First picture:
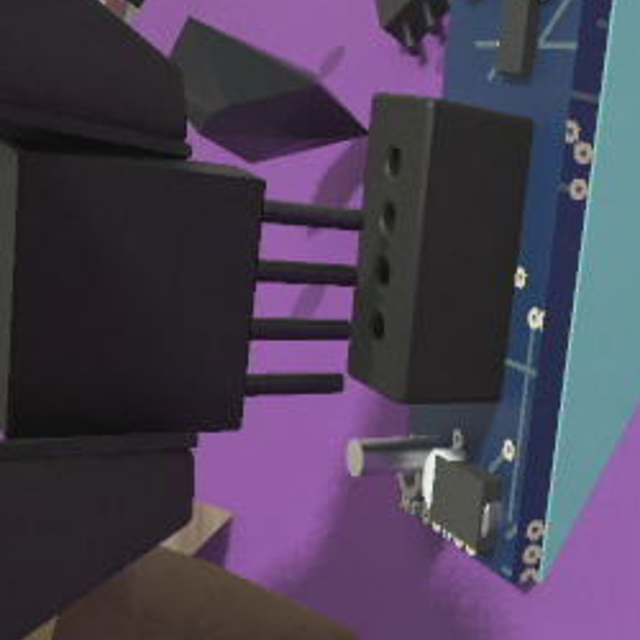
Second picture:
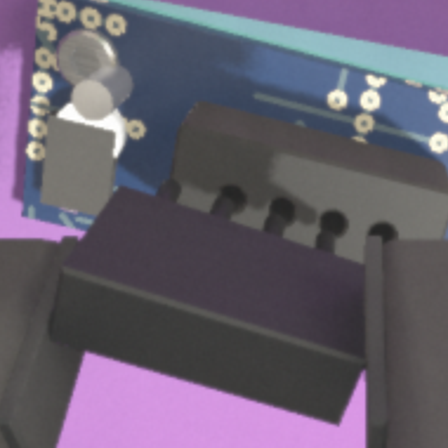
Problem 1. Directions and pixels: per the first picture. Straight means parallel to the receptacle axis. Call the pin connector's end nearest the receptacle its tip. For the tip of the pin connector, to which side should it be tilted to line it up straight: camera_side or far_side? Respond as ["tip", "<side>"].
["tip", "camera_side"]
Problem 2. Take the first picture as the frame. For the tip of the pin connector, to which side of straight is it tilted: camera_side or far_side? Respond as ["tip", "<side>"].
["tip", "far_side"]
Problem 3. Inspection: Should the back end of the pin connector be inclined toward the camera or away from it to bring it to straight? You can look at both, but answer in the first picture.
The back end should be inclined 2° away from the camera.
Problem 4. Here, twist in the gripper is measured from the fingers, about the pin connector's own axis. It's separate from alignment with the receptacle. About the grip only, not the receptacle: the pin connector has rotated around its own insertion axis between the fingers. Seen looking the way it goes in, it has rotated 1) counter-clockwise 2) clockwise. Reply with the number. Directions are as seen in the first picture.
2
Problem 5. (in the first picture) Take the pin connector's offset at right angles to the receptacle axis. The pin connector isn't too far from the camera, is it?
Yes, it is.
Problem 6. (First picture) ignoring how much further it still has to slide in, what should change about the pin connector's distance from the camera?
make it closer
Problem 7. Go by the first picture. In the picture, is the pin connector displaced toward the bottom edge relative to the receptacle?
Yes
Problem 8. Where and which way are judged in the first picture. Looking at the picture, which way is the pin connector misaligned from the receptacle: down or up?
Down
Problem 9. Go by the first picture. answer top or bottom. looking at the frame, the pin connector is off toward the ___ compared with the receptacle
bottom
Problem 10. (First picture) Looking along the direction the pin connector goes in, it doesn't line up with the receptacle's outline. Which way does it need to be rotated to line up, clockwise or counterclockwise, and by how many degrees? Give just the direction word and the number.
counterclockwise 5
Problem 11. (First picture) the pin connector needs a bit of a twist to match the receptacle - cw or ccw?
ccw
